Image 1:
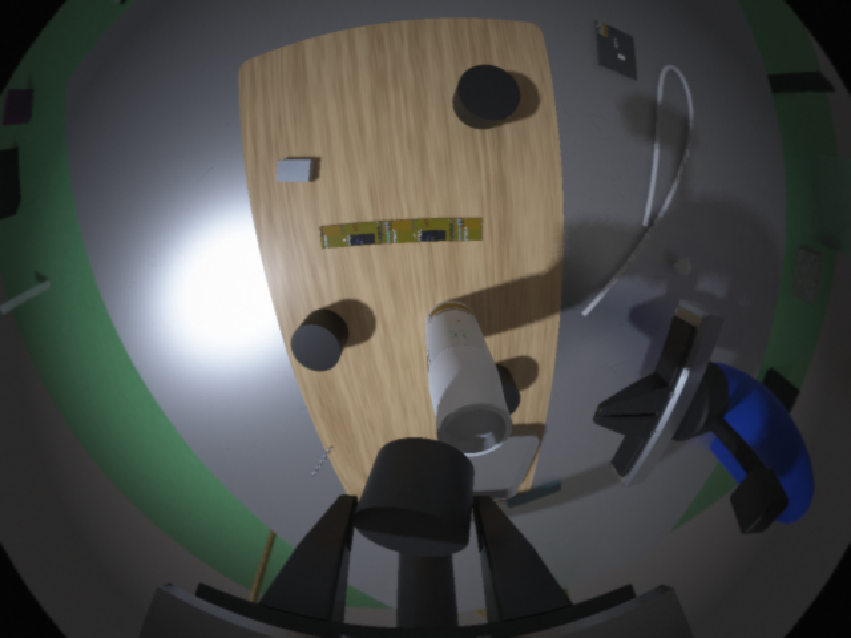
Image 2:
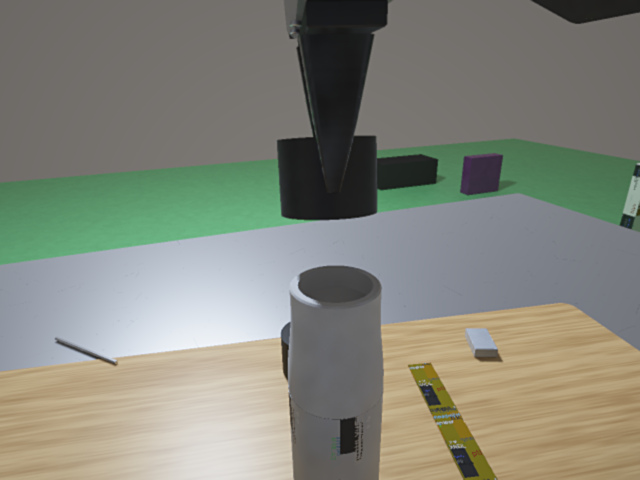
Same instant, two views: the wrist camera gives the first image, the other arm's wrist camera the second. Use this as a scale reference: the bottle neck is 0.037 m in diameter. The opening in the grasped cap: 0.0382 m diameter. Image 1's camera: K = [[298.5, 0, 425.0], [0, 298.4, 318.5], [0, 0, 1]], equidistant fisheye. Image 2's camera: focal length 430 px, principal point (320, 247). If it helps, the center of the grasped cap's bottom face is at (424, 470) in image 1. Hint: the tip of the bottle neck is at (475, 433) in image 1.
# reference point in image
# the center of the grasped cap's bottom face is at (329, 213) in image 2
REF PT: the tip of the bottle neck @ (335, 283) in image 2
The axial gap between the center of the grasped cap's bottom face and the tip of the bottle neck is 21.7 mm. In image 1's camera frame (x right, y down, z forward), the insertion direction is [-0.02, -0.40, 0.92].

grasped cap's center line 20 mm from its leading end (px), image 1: (415, 509)
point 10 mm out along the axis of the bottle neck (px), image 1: (478, 448)
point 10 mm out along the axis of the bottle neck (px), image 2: (335, 261)
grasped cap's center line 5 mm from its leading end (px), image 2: (328, 201)
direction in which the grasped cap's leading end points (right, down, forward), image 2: [0.04, 0.98, 0.21]
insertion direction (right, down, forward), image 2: [0.02, 0.92, 0.38]
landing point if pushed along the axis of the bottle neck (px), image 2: (329, 258)
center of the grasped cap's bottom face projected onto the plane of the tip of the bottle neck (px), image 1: (423, 434)

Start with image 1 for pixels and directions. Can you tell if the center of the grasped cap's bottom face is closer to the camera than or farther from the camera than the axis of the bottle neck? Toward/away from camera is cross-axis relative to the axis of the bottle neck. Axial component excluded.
closer

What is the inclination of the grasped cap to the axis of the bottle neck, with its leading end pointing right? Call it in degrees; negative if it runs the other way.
+11

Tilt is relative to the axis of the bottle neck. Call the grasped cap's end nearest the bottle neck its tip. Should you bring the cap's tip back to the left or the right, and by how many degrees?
The left, 11°
